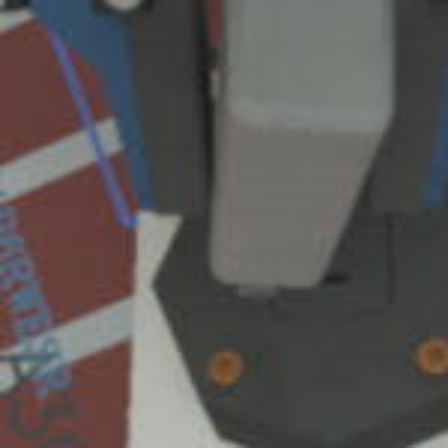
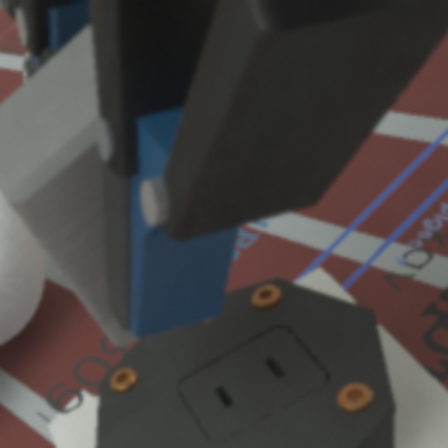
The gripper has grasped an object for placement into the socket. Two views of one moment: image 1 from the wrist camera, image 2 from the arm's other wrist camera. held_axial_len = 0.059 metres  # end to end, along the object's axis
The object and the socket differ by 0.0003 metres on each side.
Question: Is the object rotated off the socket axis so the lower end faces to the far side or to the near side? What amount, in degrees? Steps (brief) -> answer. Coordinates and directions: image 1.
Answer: Lower end at (257, 258)
50 mm back along its center line: (299, 66)
If it were straight, that would be at (201, 18)
The difference has a component of 56.8 px to the near side
At about 7.17 px/mm, that's 56.8 / 7.17 = 7.9 mm
Its top leans asin(7.9 / 50) = 9° that way, so its lower end points to the far side
So: 9° to the far side
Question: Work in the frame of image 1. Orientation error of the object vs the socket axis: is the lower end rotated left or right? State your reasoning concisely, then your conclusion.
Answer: Lower end at (257, 258)
50 mm back along its center line: (299, 66)
If it were straight, that would be at (201, 18)
The difference has a component of 90.1 px right
At about 8.58 px/mm, that's 90.1 / 8.58 = 10.5 mm
Its top leans asin(10.5 / 50) = 12° that way, so its lower end points left
So: left
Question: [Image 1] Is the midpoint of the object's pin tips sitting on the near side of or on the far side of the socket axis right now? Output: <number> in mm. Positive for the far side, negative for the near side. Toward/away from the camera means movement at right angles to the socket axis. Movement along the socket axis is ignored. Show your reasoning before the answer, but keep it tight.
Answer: Image 1: lower end at (257, 258), socket at (330, 248)
Image 2: lower end at (177, 330), socket at (249, 382)
Let g be the gap along the axis, d the offset away from image 1's camera, and s the offset to the right in image 1
s ≈ -13.7 mm
In image 1 it looks -0.1 mm out along the axis: 0.54 g + 0.84 d + 0.06 s = -0.1
In image 2 it looks -11.9 mm across the axis (right is positive): 0.92 d + 0.39 s = -11.9
Solving: g = 12.4 mm, d = -7.1 mm
So: -7.1
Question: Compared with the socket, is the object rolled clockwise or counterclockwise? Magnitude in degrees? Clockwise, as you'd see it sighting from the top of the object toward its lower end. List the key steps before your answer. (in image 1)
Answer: Across its lower end, its midline runs from (239, 257) to (274, 259)
Matched to the socket, that would run from (239, 257) to (274, 259)
So it's rolled about 0°
So: 0°
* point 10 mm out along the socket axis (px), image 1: (328, 216)
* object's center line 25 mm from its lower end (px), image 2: (139, 259)
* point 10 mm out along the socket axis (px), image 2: (240, 350)
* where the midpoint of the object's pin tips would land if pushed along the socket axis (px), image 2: (192, 369)
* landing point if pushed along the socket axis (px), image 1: (265, 294)
